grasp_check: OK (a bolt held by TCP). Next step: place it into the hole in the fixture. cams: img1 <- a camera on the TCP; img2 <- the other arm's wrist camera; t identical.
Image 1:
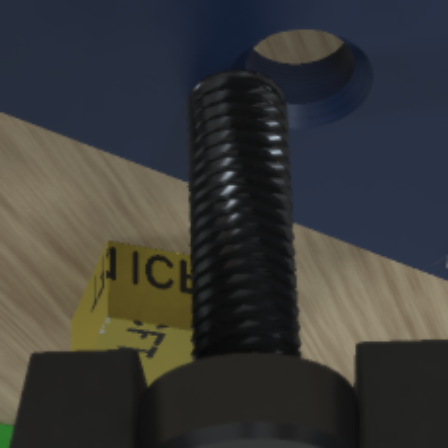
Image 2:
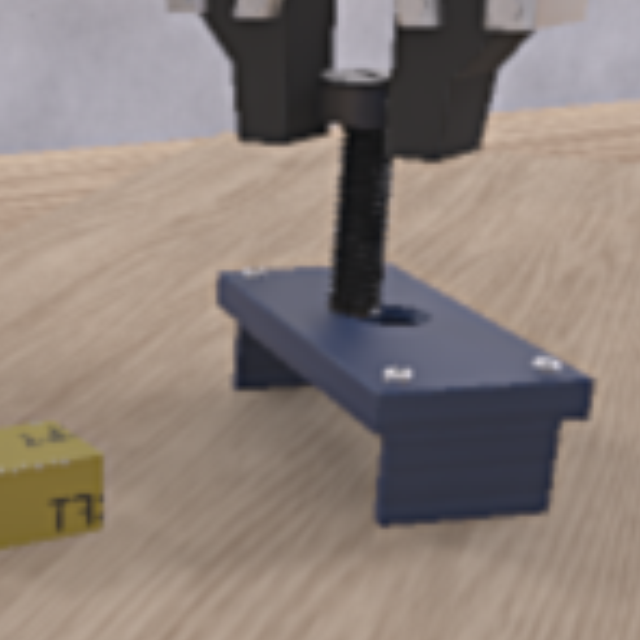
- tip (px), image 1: (236, 101)
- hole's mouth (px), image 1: (301, 81)
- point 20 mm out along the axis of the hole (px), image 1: (312, 256)
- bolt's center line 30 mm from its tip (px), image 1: (247, 371)
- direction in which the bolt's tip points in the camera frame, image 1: [-0.05, -0.91, 0.41]
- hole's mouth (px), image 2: (391, 315)
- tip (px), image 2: (353, 310)
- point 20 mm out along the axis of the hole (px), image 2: (402, 202)
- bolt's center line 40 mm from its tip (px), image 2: (373, 80)
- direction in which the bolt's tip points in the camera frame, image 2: [0.00, 0.92, 0.38]
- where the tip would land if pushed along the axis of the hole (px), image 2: (353, 311)
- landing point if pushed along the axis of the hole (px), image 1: (236, 99)

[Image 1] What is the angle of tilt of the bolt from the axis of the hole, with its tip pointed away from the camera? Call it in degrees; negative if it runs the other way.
0

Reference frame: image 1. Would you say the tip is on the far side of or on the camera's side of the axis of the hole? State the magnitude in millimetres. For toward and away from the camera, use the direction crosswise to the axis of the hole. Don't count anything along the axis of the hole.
far side, 2 mm

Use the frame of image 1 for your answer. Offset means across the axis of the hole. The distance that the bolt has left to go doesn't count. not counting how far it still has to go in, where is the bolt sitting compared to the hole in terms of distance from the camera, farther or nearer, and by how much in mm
farther, 2 mm
